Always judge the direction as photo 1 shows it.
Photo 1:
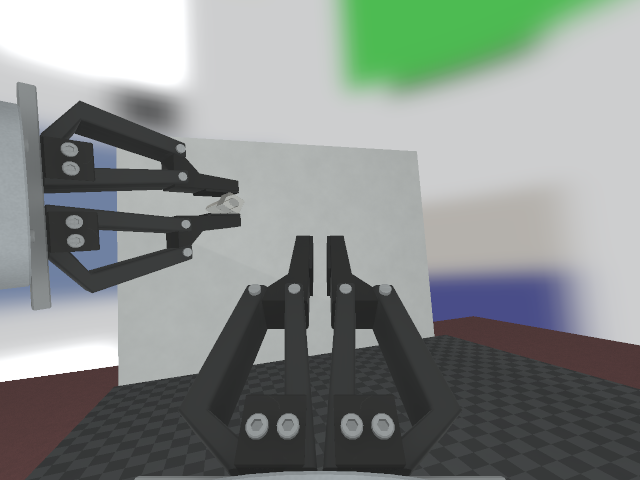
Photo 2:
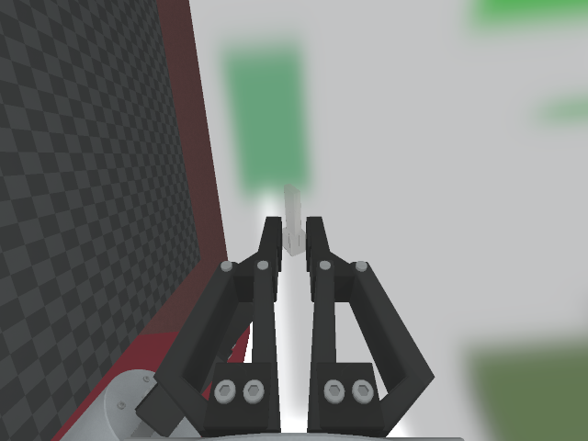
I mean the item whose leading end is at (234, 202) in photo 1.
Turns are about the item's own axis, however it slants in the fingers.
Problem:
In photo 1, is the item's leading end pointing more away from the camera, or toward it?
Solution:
Toward

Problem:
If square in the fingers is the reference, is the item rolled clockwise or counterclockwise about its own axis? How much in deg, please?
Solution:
Clockwise, 30 degrees

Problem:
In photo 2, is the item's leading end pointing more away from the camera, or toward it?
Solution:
Away
